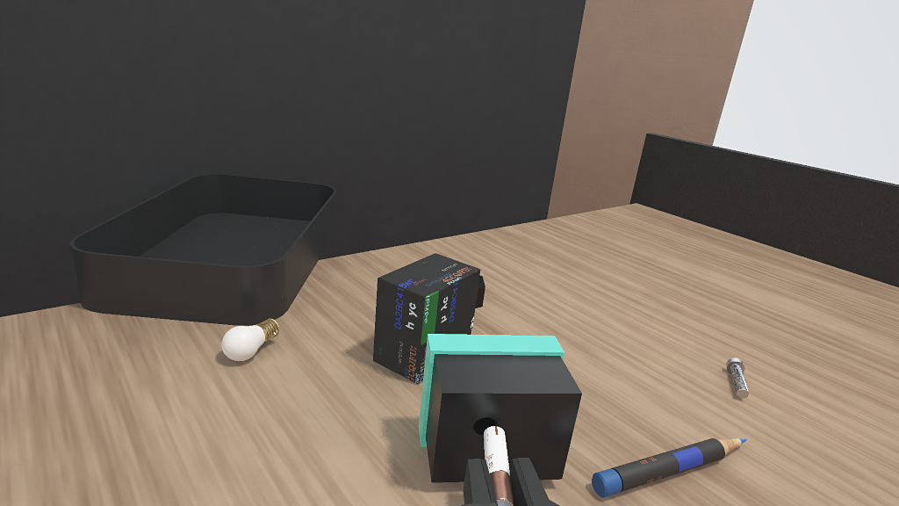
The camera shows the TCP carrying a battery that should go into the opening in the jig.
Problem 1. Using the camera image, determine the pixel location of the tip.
[494, 434]
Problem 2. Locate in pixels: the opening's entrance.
[485, 428]
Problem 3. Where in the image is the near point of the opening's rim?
[482, 419]
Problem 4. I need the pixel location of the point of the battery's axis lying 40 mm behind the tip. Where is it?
[500, 500]
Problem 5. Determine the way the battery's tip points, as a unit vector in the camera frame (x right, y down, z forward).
[0.01, -0.38, 0.93]
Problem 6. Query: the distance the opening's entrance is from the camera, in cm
27.5 cm
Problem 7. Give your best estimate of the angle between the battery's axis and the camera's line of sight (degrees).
41 degrees
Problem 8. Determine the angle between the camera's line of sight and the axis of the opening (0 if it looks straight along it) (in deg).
42 degrees
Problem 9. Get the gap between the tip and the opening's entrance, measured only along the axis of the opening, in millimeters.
4.5 mm
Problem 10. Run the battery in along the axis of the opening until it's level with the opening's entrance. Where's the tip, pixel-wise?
[492, 427]
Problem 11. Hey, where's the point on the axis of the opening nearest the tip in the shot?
[487, 434]
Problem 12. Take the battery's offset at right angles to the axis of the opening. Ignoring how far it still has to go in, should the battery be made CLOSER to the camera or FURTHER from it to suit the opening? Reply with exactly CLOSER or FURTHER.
CLOSER
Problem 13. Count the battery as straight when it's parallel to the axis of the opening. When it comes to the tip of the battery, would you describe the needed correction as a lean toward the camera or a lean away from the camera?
Toward
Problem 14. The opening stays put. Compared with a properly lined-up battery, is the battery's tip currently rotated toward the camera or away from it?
The tip is rotated 2° away from the camera.
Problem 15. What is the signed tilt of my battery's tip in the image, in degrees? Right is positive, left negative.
8°
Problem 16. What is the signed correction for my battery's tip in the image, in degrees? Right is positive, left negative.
-8°
